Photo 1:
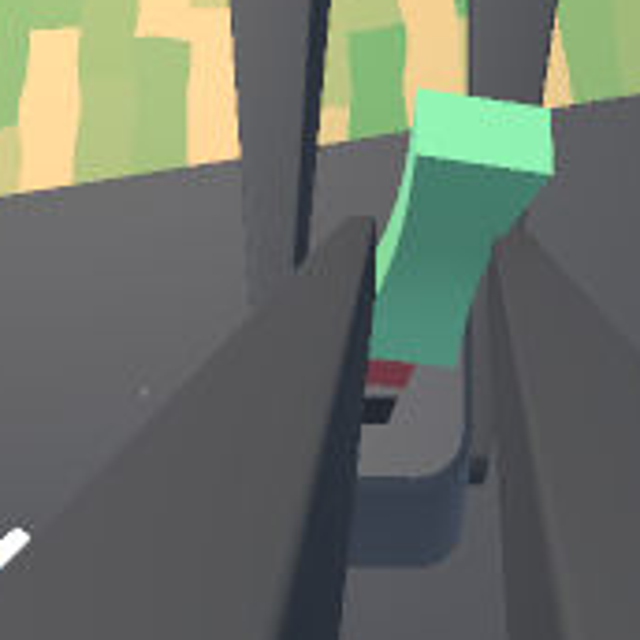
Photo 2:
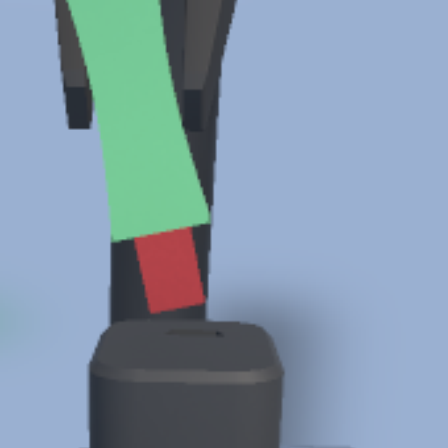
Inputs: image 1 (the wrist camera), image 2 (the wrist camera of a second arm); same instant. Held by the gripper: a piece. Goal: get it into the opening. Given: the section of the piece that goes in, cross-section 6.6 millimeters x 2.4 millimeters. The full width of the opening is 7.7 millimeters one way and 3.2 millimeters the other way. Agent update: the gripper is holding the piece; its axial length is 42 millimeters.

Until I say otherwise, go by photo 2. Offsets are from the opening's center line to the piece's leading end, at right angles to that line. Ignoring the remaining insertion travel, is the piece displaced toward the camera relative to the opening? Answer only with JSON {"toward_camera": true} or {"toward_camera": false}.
{"toward_camera": true}
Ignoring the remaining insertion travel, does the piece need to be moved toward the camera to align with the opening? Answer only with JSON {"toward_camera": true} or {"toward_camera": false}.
{"toward_camera": false}
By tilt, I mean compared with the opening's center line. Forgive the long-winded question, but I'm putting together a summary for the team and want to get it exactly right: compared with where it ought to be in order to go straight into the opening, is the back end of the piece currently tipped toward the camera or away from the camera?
Toward
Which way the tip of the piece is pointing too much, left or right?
It points too much to the right.
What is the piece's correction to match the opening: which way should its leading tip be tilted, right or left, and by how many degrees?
Left, 12 degrees
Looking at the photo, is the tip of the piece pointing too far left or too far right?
It's pointing too far right.
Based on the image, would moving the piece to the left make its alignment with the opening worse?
Yes
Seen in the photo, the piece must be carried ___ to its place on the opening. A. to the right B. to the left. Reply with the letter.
A
